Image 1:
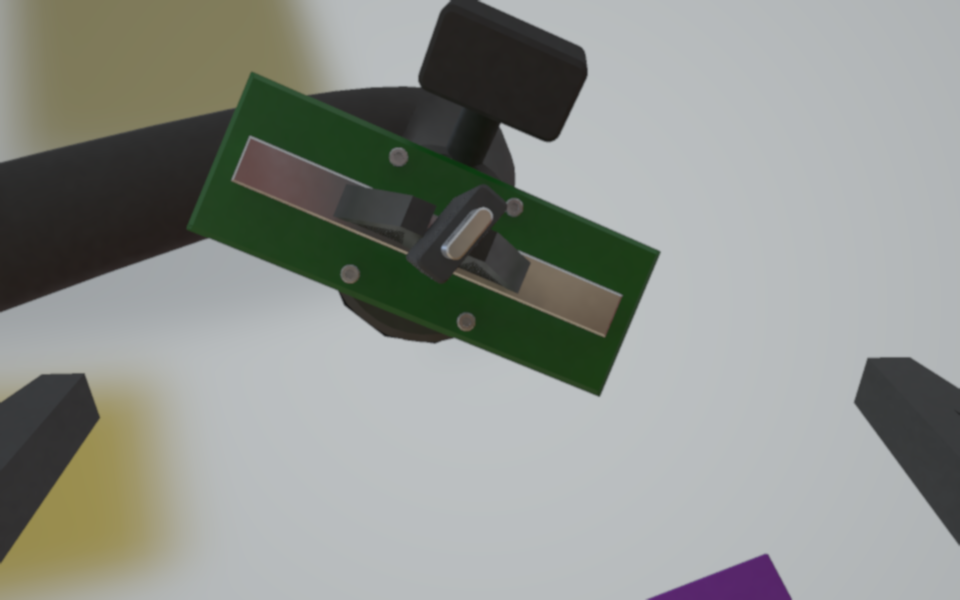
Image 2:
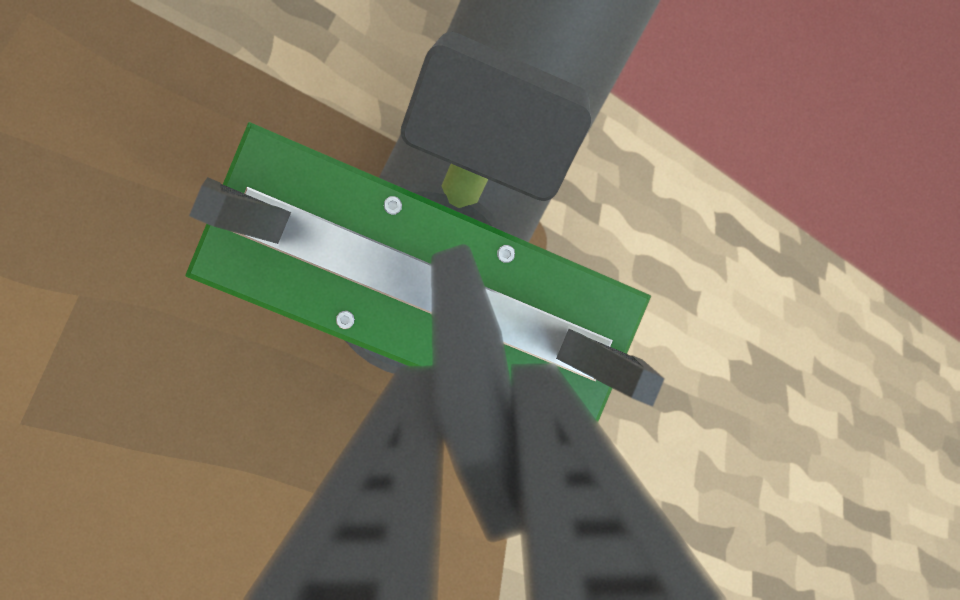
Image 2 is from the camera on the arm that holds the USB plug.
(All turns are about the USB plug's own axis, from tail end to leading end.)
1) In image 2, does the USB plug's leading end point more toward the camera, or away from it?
away
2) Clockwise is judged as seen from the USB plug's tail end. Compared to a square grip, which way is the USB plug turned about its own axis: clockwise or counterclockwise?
counterclockwise
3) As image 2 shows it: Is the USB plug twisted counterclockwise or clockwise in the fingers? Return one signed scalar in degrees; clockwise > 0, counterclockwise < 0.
-18
